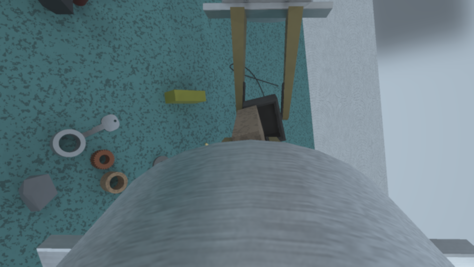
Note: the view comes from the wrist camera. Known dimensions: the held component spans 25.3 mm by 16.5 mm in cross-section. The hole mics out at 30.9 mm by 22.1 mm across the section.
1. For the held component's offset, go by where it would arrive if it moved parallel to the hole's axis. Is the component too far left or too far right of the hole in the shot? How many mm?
Left, 12 mm
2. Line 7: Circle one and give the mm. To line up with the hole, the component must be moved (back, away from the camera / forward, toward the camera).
Back, away from the camera, 3 mm
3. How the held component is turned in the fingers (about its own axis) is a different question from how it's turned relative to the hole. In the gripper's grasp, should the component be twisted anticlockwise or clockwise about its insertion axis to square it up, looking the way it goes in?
Clockwise
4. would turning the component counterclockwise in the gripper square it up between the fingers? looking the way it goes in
no
